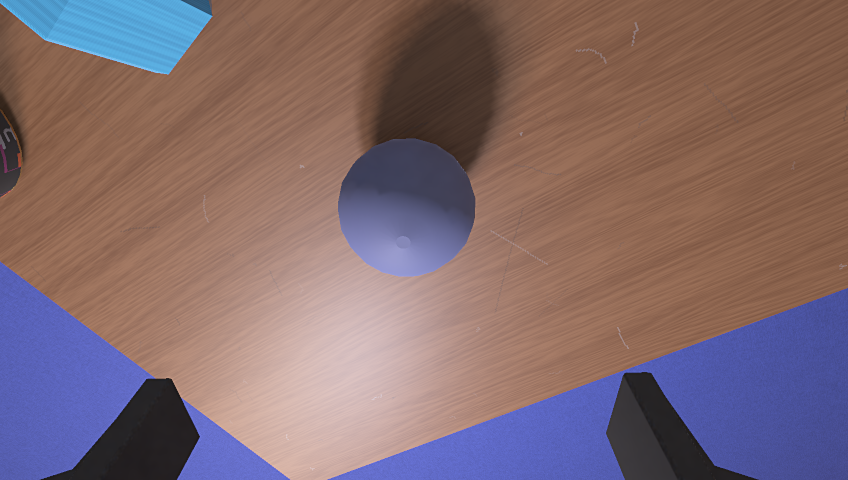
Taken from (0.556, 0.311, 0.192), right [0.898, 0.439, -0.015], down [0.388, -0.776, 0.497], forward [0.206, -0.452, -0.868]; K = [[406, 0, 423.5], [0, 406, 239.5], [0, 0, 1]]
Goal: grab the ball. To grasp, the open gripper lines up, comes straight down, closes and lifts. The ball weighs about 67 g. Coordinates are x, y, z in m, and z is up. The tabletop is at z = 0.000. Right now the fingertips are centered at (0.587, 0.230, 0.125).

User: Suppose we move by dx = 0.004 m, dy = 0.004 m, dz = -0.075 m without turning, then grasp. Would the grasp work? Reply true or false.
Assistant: false

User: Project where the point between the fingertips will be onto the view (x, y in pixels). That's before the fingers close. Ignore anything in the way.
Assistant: (423, 247)

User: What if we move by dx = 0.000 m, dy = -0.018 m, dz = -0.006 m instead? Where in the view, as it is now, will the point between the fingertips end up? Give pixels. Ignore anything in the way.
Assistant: (372, 425)

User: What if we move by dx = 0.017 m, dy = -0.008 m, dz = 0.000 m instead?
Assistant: (444, 443)

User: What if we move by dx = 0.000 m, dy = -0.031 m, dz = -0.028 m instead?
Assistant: (366, 389)

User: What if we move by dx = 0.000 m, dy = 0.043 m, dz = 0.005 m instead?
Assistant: (485, 296)
